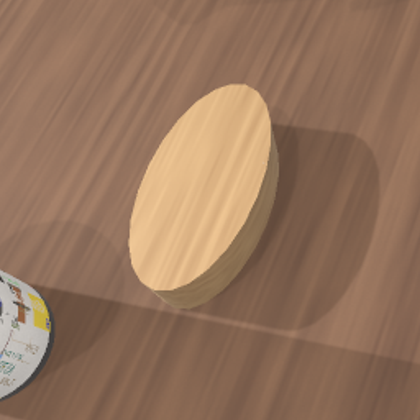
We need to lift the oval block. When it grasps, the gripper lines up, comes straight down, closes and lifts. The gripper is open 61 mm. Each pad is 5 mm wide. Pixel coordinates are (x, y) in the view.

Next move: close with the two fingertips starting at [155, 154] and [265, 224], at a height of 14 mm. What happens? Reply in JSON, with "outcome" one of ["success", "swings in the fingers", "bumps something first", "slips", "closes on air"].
{"outcome": "success"}
